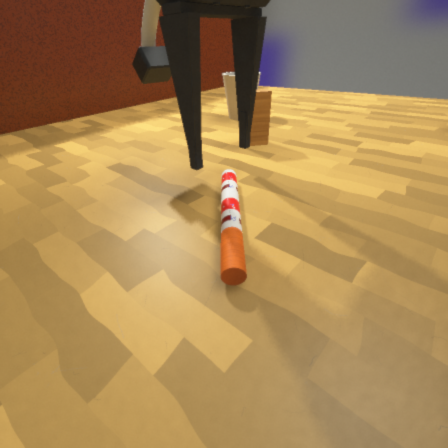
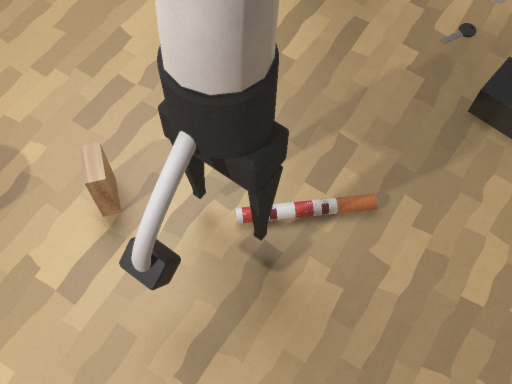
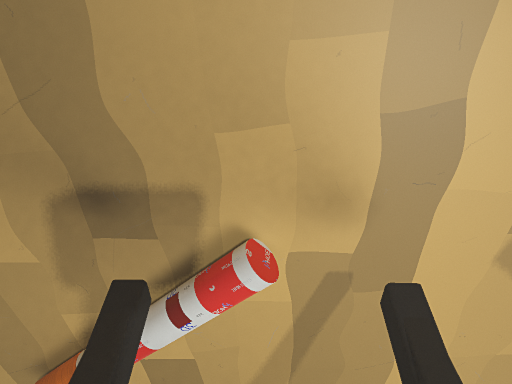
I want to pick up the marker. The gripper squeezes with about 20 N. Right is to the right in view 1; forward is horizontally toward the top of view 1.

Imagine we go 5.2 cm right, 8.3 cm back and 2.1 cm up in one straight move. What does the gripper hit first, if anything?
Nothing
